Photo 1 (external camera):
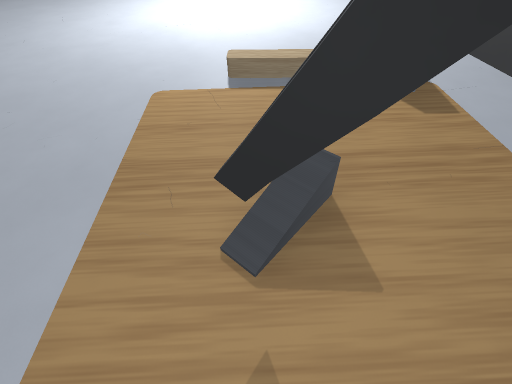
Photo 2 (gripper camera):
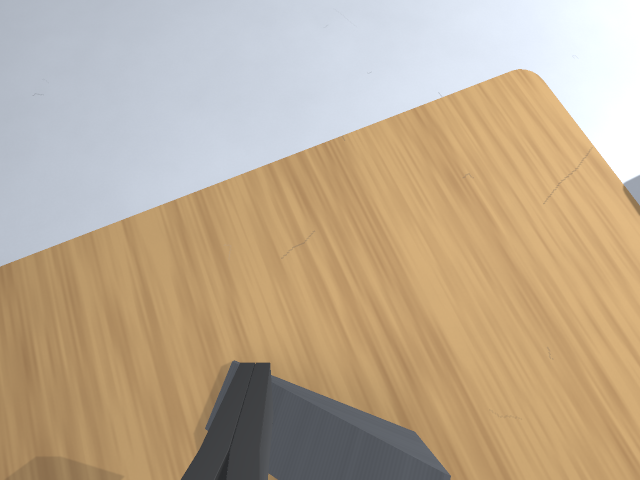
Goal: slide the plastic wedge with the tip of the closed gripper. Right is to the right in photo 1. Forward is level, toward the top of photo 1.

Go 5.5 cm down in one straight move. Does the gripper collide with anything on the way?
Yes.
